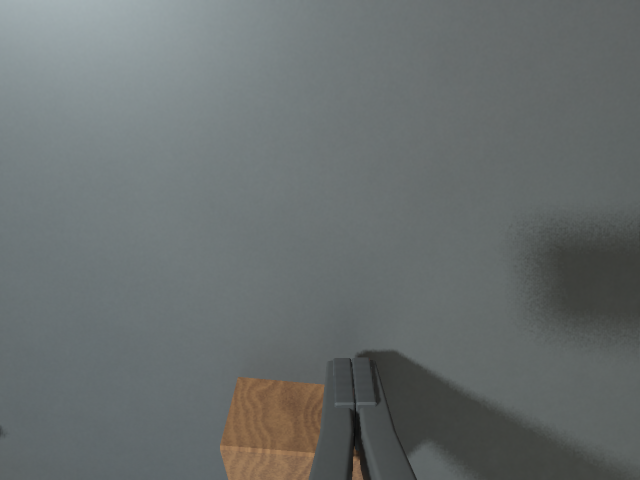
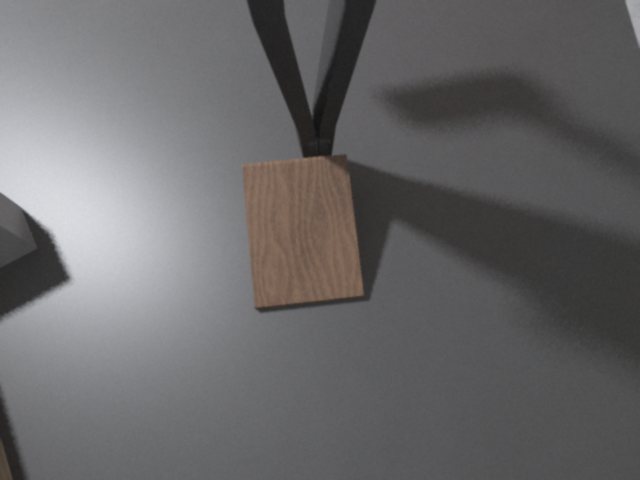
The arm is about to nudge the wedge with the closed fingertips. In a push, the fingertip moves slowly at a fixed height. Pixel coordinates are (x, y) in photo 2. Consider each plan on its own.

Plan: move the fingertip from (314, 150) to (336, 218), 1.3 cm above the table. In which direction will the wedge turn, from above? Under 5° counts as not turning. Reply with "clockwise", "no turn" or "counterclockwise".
clockwise

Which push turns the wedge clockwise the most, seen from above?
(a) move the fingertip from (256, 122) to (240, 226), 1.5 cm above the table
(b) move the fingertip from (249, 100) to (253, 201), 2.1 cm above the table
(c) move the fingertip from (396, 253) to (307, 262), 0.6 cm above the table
(c)

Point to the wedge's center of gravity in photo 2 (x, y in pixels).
(300, 218)

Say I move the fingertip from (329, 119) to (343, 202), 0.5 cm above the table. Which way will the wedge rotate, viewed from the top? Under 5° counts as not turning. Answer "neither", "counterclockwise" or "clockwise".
clockwise

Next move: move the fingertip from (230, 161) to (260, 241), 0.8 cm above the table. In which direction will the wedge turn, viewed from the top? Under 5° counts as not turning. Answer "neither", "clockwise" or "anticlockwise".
anticlockwise

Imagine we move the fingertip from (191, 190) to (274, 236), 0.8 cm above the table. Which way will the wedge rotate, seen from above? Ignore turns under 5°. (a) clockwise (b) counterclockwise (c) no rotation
b
